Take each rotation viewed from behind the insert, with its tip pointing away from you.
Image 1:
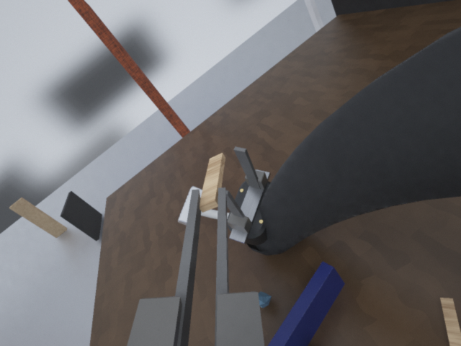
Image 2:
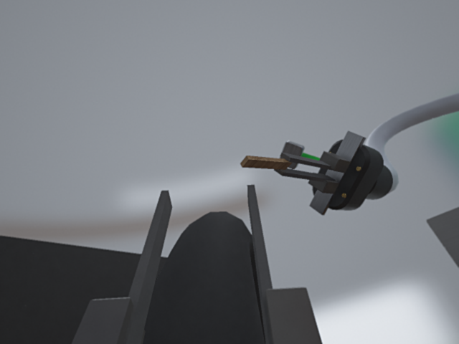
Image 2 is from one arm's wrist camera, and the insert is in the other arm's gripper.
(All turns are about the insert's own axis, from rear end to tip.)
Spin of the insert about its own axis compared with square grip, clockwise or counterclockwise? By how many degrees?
Counterclockwise, 25°
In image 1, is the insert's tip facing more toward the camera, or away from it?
Away
